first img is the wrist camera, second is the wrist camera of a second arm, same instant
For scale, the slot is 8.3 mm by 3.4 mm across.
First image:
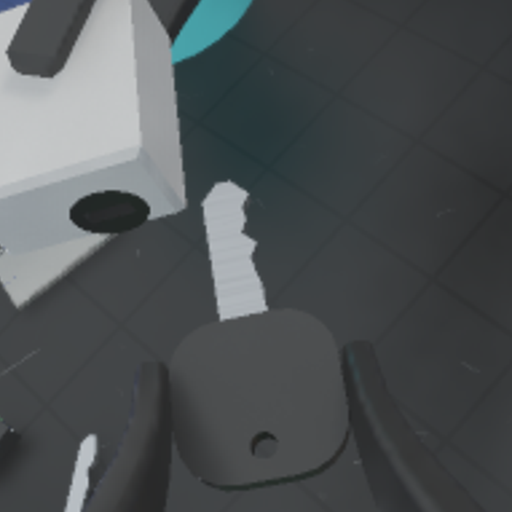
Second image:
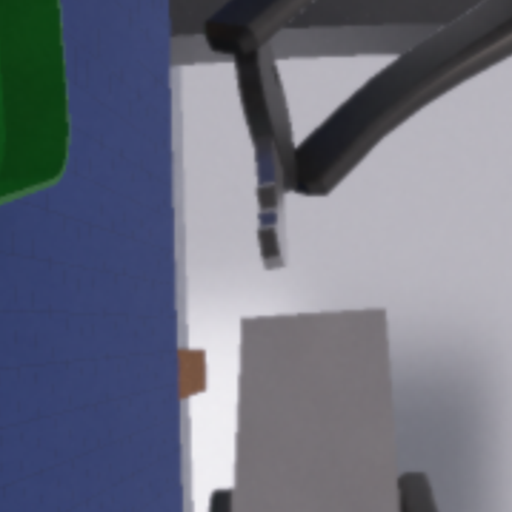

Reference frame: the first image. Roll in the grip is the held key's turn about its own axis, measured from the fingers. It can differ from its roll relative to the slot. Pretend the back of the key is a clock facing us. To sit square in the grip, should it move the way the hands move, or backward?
It should move the way the hands move, 7.4°.

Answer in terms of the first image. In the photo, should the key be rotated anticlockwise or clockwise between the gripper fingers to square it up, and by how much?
It should be rotated 7.4° clockwise between the fingers.
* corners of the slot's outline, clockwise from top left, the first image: (82, 214), (128, 201), (136, 211), (91, 223)
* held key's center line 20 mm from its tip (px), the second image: (269, 170)

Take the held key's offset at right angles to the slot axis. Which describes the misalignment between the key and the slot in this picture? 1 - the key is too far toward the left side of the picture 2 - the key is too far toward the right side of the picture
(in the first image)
2

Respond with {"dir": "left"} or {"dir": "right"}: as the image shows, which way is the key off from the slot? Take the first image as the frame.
{"dir": "right"}
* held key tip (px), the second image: (273, 263)
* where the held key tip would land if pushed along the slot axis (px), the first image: (224, 185)
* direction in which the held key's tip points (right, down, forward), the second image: [0.01, 0.82, -0.57]
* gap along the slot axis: 0.0 cm
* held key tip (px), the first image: (224, 186)
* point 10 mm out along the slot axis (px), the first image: (112, 265)
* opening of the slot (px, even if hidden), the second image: (295, 361)
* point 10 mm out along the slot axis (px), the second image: (295, 313)

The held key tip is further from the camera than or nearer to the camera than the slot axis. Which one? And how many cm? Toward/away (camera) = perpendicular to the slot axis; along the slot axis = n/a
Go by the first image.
0.5 cm nearer

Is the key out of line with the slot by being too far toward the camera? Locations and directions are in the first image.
Yes
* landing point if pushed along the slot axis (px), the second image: (273, 264)

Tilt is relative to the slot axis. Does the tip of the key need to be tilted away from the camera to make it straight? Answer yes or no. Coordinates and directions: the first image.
yes

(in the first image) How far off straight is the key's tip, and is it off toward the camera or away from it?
1.6°, toward the camera

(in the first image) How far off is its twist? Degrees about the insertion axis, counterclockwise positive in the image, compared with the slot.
-6.7

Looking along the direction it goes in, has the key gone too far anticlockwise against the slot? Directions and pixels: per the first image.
No

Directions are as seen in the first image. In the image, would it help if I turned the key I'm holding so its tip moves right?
Yes

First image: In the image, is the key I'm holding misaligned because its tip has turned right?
No
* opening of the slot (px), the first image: (109, 212)

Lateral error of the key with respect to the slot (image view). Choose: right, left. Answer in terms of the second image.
Left

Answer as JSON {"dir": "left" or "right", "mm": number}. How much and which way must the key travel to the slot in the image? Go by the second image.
{"dir": "right", "mm": 3}
